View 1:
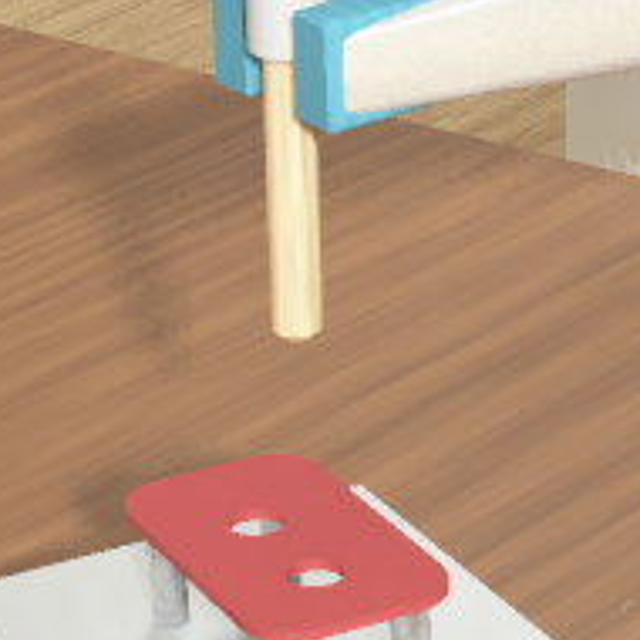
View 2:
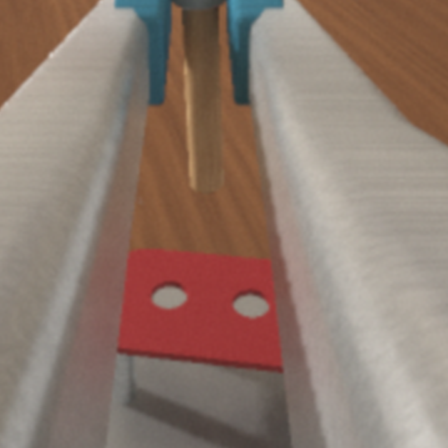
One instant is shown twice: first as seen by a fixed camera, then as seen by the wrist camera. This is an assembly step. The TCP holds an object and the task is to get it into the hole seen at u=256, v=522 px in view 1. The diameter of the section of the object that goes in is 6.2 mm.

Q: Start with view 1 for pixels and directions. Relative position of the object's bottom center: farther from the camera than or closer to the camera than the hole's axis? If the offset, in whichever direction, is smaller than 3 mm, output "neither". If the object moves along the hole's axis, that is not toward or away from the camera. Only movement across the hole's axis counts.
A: closer
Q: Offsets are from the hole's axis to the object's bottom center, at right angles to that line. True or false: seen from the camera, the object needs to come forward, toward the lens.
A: False
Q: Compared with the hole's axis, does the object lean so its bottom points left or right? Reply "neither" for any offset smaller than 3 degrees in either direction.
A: neither
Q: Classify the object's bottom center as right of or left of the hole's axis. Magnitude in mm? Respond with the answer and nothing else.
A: right, 6 mm
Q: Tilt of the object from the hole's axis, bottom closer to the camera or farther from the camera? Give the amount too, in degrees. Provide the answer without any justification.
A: farther, 2 degrees
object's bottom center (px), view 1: (297,334)
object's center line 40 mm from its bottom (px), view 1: (287,19)
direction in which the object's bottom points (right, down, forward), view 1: [0.07, 0.85, 0.52]
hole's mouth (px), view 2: (251,302)
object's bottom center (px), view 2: (207,187)
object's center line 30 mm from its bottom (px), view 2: (201,36)
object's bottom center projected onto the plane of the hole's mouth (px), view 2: (206,309)
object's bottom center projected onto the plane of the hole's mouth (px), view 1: (307,542)
